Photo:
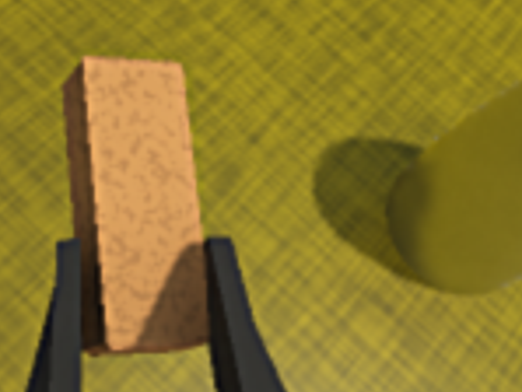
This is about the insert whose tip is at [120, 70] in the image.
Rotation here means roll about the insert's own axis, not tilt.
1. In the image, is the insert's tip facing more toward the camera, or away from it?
away

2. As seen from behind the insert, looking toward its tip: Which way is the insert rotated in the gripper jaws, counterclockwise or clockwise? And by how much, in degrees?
20 deg clockwise
